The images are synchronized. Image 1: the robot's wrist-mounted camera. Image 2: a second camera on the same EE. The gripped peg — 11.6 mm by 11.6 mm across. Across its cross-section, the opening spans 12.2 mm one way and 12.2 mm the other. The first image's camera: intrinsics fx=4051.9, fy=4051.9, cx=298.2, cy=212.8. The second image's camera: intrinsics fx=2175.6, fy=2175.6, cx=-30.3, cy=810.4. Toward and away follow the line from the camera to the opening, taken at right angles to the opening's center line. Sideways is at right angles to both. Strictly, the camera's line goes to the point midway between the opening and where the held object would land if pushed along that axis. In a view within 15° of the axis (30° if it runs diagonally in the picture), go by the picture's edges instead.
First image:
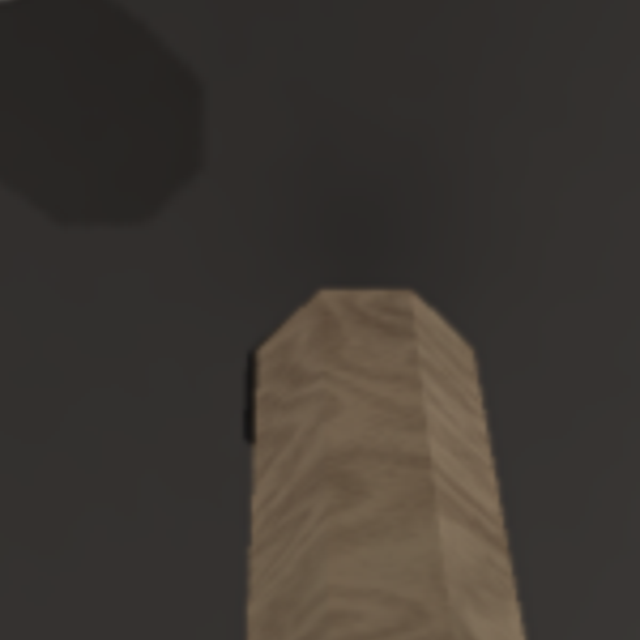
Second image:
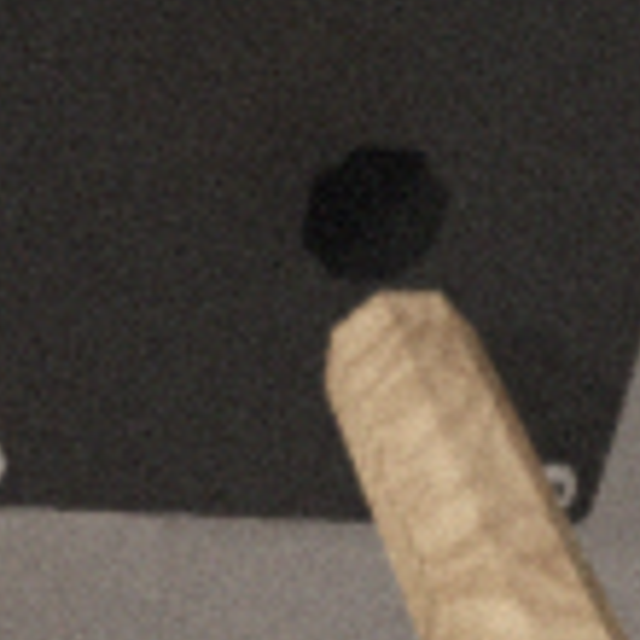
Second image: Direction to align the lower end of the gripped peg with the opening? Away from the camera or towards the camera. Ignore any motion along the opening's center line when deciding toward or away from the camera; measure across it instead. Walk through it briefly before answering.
The second image: leading end at (396, 352), opening at (374, 215)
The first image: leading end at (365, 389), opening at (349, 401)
Let g be the gap along the axis, d the offset away from the second image's camera, and s the offset to the right in the second image
s ≈ -3.0 mm
In the second image it looks 10.7 mm out along the axis: 0.46 g + 0.89 d + 0.01 s = 10.7
In the first image it looks -0.6 mm out along the axis: 0.25 g - 0.86 d + 0.44 s = -0.6
Solving: g = 16.0 mm, d = 3.8 mm
Answer: towards
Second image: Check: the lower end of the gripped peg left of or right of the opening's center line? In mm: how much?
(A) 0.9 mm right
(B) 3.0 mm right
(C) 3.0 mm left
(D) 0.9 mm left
C
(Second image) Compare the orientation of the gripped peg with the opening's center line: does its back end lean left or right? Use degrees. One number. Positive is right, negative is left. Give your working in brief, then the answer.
Leading end at (396, 352)
30 mm back along its center line: (481, 549)
If it were straight, that would be at (481, 549)
The difference has a component of 0.0 px left
At about 14.47 px/mm, that's 0.0 / 14.47 = 0.0 mm
Its back end leans asin(0.0 / 30) = 0° that way
Answer: 0
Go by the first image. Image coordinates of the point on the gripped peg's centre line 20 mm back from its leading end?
(371, 488)
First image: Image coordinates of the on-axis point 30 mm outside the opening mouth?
(356, 546)
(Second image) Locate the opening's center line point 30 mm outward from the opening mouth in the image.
(452, 381)
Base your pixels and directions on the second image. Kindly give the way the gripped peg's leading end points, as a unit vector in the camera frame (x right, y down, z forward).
[-0.05, -0.63, 0.77]
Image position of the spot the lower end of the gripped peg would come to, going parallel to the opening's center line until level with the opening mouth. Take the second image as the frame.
(359, 267)
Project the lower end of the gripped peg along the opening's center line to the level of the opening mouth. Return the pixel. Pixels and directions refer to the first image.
(360, 321)
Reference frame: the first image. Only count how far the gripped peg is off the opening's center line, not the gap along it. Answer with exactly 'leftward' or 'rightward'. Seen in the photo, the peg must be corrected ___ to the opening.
leftward
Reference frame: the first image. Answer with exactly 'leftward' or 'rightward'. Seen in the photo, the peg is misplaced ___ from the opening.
rightward
